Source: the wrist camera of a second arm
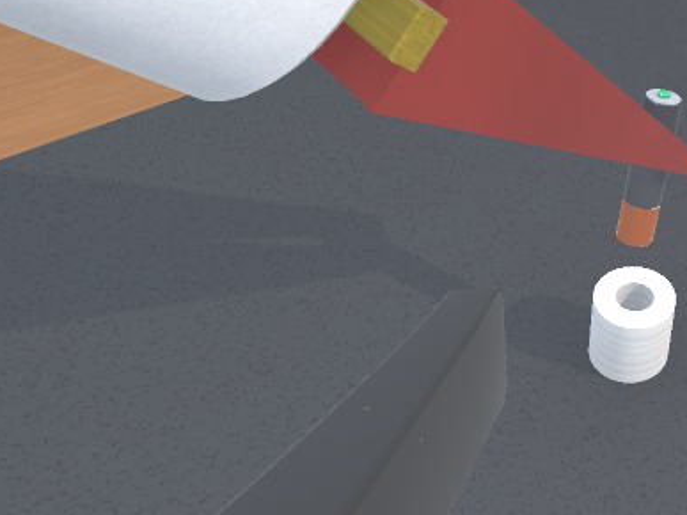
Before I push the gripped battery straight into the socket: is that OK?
Not yet. Tilt the gripped battery's back end 5° to the left and 14° toward the viewer, pivoting on its tip. Move the gripped battery 2 mm to the right and 3 mm toward the viewer. Then slide it straight in.

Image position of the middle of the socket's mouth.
(634, 295)

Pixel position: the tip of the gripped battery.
(634, 237)

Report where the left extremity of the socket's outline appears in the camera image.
(615, 293)

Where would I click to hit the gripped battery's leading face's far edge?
(634, 228)

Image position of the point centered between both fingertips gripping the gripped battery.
(669, 147)

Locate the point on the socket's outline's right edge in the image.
(654, 297)

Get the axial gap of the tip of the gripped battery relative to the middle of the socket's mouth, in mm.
21

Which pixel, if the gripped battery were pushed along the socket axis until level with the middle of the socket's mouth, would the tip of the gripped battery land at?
(628, 288)
